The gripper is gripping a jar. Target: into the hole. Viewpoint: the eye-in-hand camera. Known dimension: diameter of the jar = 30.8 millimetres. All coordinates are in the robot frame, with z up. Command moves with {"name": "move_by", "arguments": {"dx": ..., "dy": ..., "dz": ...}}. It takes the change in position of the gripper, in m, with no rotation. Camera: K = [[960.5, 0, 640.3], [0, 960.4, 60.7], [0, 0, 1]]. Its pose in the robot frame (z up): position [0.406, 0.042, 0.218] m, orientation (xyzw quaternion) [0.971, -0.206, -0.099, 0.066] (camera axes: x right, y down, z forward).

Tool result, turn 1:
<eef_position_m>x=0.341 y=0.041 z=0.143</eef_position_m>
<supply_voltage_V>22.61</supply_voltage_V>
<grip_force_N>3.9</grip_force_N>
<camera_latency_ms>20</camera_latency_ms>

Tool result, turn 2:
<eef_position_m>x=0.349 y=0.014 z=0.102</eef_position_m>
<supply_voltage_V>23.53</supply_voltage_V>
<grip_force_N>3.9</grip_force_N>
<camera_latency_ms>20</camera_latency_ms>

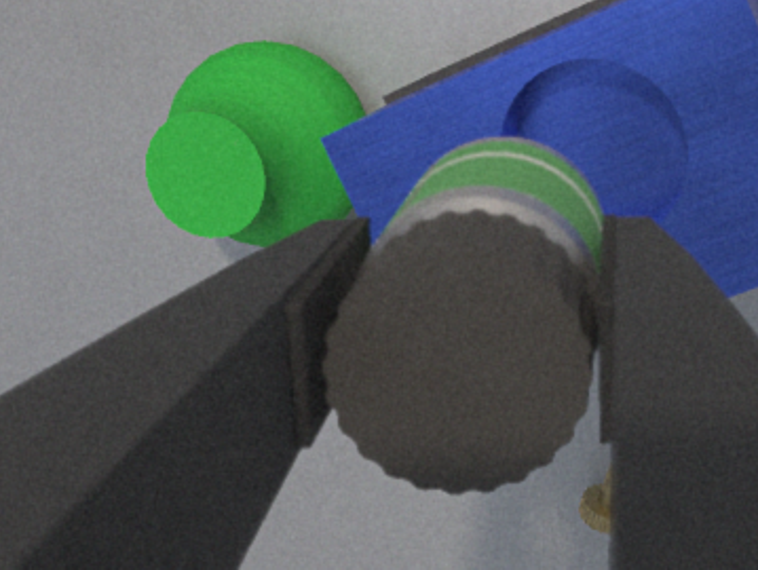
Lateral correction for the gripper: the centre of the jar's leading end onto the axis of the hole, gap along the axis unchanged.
{"name": "move_by", "arguments": {"dx": 0.003, "dy": -0.002, "dz": 0.000}}

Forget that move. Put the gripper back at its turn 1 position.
{"name": "move_by", "arguments": {"dx": -0.008, "dy": 0.027, "dz": 0.041}}
